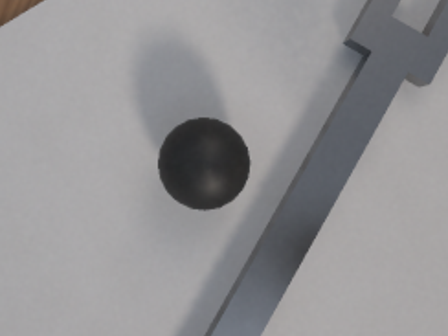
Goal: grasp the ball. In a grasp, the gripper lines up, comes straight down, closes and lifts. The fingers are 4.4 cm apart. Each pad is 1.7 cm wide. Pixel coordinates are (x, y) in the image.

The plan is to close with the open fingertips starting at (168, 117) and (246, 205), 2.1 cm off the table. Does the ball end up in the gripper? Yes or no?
Yes
